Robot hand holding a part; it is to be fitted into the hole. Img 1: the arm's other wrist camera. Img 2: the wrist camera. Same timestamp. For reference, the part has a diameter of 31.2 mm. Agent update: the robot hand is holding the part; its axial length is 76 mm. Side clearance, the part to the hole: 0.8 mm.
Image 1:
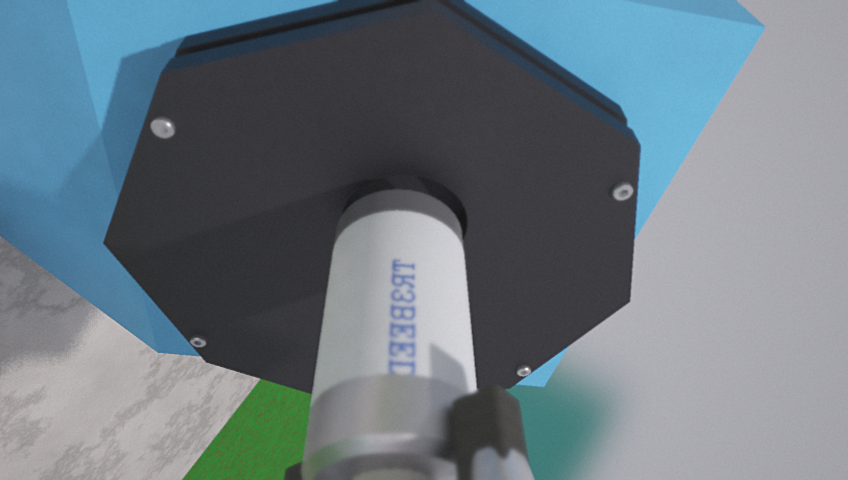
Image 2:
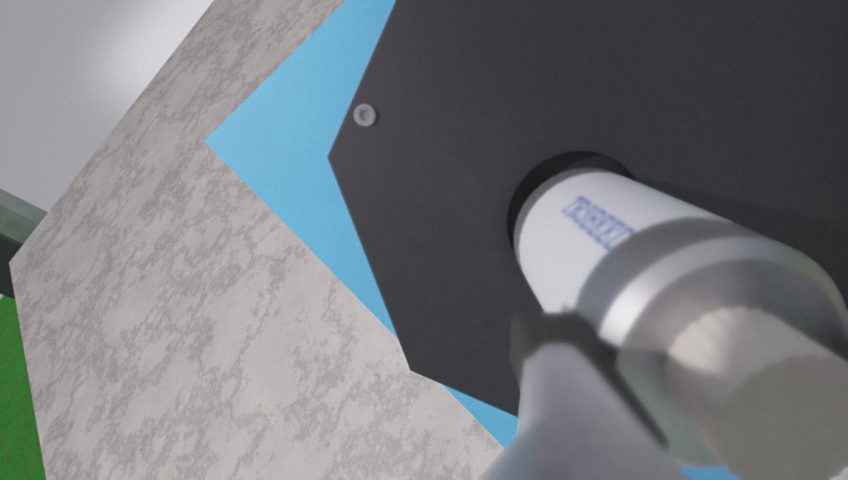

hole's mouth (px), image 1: [404, 225]
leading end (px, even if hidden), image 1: [399, 233]
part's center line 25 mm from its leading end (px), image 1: [397, 310]
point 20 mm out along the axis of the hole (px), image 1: [403, 283]
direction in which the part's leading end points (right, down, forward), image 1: [-0.01, -0.69, 0.72]
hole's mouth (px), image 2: [575, 220]
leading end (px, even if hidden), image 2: [580, 234]
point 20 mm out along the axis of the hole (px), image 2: [602, 242]
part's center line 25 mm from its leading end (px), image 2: [617, 268]
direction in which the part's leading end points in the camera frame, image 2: [0.00, -0.26, 0.96]
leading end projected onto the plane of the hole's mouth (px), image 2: [574, 229]
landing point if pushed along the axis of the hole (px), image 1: [399, 220]

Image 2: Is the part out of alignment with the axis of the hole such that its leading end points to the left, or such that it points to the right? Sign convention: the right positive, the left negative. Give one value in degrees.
0

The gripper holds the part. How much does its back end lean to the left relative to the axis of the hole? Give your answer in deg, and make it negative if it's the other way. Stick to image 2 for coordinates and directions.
0

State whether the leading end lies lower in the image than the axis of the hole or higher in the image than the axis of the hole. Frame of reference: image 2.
lower

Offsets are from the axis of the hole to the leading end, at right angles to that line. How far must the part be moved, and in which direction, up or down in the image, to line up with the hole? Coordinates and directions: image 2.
2 mm up

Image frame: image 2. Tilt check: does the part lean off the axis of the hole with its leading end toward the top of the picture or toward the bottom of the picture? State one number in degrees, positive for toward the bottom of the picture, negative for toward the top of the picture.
0
